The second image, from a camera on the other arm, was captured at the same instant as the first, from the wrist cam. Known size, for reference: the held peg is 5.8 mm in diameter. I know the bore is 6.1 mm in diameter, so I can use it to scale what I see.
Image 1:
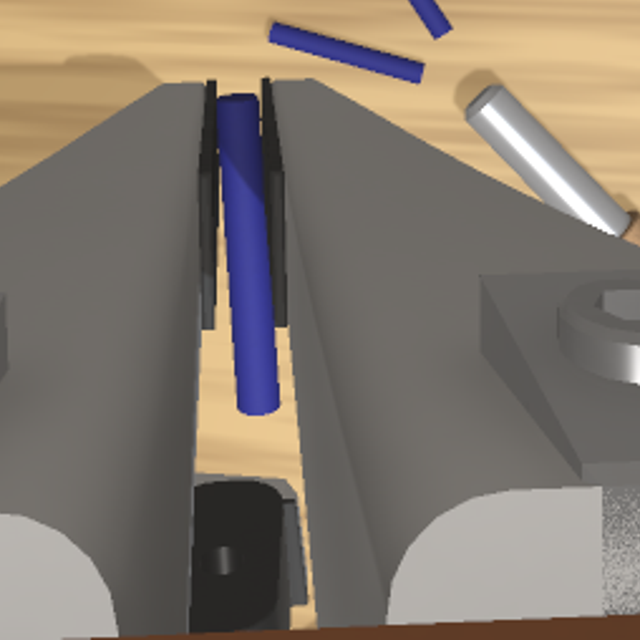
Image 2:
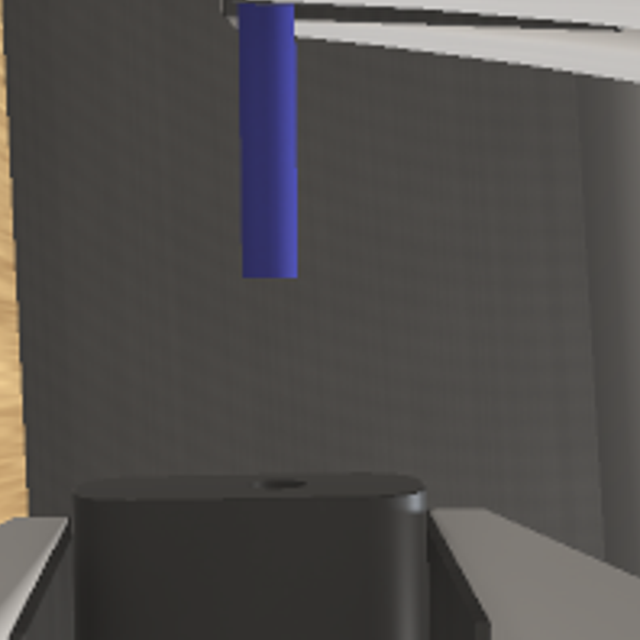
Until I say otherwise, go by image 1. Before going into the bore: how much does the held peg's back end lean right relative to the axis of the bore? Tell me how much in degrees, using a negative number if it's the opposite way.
0
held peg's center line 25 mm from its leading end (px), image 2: (266, 35)
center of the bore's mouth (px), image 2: (276, 484)
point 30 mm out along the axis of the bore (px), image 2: (272, 185)
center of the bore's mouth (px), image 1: (221, 560)
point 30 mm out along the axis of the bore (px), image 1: (205, 340)
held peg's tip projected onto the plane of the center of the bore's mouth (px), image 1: (269, 557)
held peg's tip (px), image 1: (258, 405)
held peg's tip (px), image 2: (270, 277)
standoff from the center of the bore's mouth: 20.8 mm
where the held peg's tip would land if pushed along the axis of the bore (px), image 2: (272, 475)

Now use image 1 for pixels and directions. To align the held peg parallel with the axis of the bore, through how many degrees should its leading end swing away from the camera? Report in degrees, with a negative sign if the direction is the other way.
0

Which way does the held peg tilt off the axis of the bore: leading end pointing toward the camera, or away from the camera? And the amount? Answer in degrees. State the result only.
0°
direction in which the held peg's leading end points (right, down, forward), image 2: [0.01, 1.00, 0.06]
